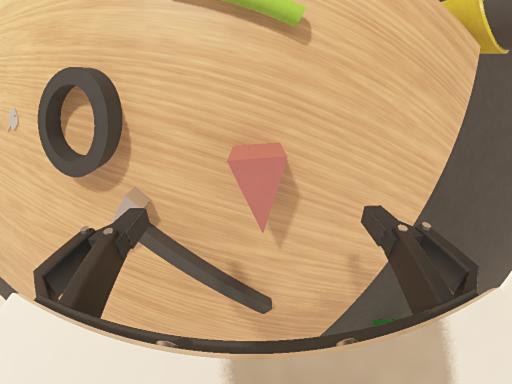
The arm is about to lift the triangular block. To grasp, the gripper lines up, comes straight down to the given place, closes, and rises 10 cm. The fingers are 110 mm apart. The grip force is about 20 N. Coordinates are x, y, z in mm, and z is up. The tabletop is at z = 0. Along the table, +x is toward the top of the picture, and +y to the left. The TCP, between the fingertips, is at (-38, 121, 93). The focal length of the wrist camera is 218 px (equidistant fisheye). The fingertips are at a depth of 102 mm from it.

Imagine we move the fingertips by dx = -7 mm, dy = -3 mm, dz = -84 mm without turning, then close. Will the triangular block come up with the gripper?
Yes

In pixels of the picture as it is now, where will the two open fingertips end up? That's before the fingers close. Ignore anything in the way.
(194, 172) and (322, 171)

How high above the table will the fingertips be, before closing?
9 mm
